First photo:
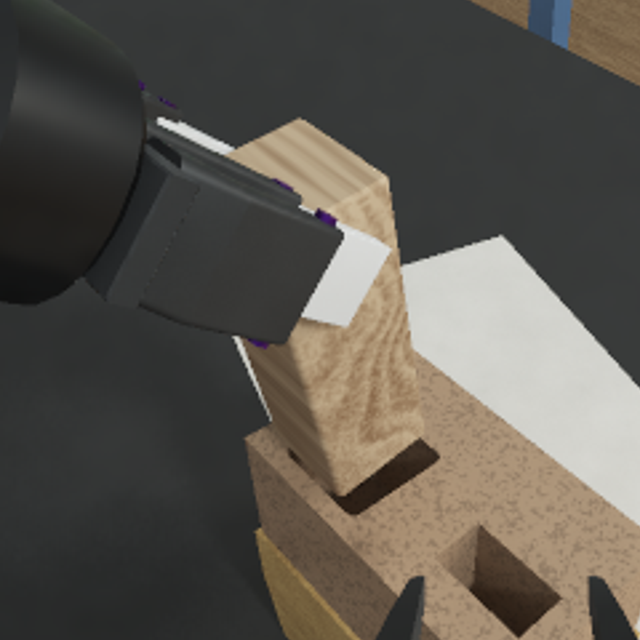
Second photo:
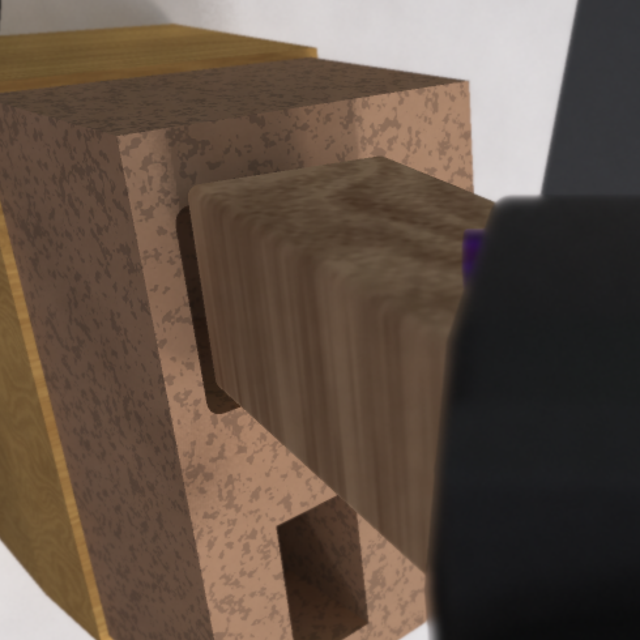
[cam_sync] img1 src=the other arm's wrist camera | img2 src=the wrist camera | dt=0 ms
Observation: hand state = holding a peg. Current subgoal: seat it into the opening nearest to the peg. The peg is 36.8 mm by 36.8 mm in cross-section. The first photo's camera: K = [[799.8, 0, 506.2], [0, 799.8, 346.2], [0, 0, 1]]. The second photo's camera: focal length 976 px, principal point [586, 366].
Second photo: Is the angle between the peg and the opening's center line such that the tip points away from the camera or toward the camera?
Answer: away
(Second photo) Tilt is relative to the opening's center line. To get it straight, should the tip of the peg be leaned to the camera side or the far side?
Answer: Lean it 6.9° to the camera side.
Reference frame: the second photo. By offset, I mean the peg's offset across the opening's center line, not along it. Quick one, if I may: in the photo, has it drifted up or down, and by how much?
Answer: Up, 4.3 mm
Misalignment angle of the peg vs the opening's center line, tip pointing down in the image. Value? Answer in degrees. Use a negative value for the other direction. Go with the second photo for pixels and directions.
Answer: -6.7
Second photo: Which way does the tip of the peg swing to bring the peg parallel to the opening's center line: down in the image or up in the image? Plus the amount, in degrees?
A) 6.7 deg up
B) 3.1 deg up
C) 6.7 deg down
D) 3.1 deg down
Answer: C
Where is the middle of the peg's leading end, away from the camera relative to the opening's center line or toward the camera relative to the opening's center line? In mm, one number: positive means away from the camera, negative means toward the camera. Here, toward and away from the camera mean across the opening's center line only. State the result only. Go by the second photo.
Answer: -3.6
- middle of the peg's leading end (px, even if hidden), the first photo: [351, 433]
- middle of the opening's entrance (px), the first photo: [363, 453]
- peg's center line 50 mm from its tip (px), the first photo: [325, 336]
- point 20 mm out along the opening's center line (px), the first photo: [361, 413]
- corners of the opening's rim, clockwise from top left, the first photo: [282, 449], [373, 397], [443, 457], [352, 519]
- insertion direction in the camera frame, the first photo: [-0.09, 0.75, 0.66]
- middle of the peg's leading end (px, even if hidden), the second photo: [302, 269]
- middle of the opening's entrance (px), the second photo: [288, 289]
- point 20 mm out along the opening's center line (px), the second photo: [356, 315]
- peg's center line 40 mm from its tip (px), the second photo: [422, 344]
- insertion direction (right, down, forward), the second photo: [-0.77, -0.27, 0.58]
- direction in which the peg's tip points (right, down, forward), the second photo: [-0.65, -0.35, 0.67]
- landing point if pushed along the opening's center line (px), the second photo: [281, 261]
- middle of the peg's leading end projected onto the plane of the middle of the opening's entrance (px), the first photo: [351, 445]
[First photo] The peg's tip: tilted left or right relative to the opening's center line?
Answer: right
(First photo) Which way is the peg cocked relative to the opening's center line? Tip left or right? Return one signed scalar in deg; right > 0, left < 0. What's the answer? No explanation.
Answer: +6.5
